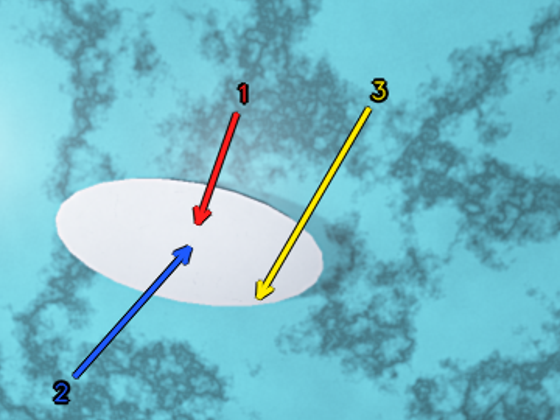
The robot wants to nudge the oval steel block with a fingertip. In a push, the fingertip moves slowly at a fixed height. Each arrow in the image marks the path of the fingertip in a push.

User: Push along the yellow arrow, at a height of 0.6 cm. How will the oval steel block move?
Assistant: It slides, and turns clockwise by about 40° (seen from above).
